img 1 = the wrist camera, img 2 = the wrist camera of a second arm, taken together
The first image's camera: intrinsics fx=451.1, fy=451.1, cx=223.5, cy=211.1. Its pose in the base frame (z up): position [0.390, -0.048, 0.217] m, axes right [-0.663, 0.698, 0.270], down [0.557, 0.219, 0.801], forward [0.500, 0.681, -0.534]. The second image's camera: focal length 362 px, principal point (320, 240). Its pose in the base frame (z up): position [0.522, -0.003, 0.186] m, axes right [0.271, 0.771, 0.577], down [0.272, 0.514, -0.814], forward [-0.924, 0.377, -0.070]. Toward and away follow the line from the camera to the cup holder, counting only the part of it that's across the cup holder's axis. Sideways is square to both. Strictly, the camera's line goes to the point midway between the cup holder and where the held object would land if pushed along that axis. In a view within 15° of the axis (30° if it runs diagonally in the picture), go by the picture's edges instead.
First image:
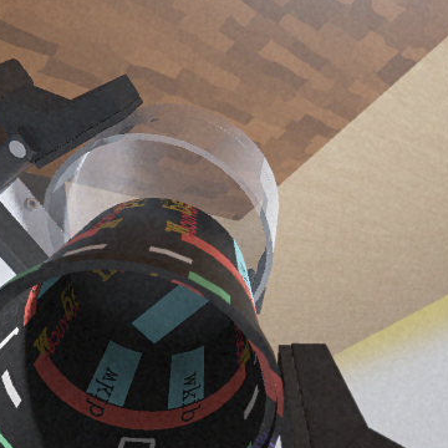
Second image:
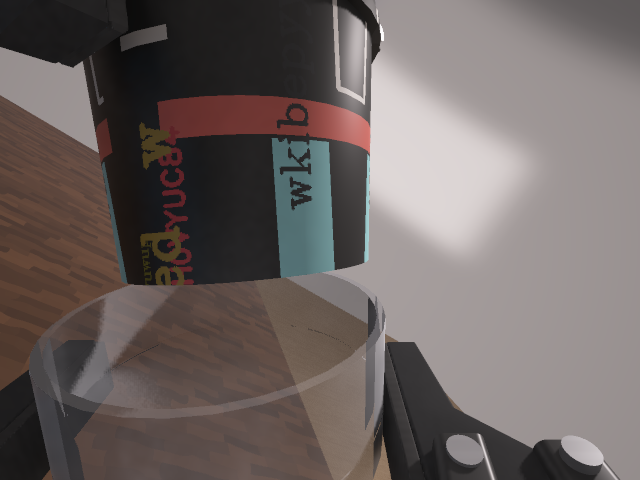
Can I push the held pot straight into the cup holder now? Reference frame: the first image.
No. Tilt the held pot's tail end 4° left and 11° to the far side, pivoting on its leading end. Then guide it straight in.
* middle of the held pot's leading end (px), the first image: (157, 282)
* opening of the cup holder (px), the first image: (154, 246)
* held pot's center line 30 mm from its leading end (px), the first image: (129, 372)
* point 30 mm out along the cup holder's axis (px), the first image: (106, 335)
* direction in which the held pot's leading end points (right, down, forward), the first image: [0.02, -0.35, 0.94]
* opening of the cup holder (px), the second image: (226, 309)
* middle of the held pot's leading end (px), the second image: (252, 266)
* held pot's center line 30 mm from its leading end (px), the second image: (239, 94)
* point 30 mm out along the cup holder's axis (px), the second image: (212, 136)
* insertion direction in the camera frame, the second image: [0.02, 0.98, 0.22]
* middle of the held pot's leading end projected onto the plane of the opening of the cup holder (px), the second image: (255, 308)
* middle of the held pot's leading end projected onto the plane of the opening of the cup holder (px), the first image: (167, 262)
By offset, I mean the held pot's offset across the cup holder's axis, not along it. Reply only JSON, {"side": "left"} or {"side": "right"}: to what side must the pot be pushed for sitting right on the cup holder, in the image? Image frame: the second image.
{"side": "left"}
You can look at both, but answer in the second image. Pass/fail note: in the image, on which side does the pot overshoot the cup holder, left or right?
Right
